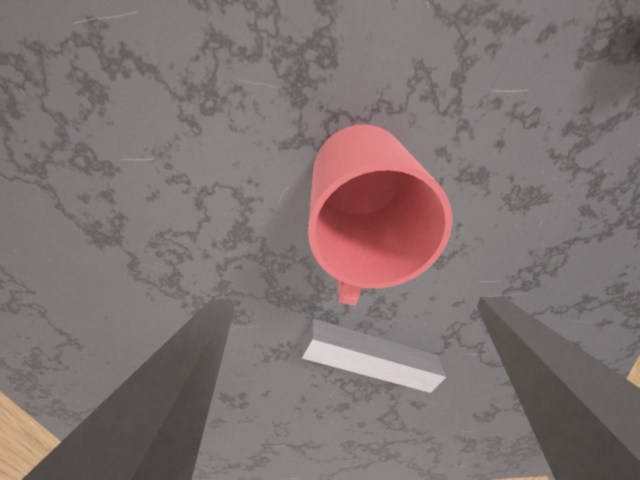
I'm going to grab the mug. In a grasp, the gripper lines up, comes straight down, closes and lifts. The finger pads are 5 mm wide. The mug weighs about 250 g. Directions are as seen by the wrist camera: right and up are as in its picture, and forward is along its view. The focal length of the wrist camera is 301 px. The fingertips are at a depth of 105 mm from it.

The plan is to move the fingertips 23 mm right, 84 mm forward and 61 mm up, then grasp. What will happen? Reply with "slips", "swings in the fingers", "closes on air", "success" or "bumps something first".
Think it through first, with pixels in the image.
Open fingertips: (308, 179) and (445, 176)
Their height above the table: 68 mm
Way in: clear.
The fingers overlap it by 35 mm from their tips.
Width at the pads: 75 mm
Once gripped, the pads press on it about 20° from head-on.
Weight: about 250 g
Center of mass: (363, 201), 26 mm horizontally from the middle of where it's gripped
The pads can hold that.
Answer: success

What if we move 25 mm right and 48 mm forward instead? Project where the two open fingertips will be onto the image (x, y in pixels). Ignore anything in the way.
(308, 284) and (477, 282)

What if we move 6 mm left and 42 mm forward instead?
(245, 286) and (419, 283)
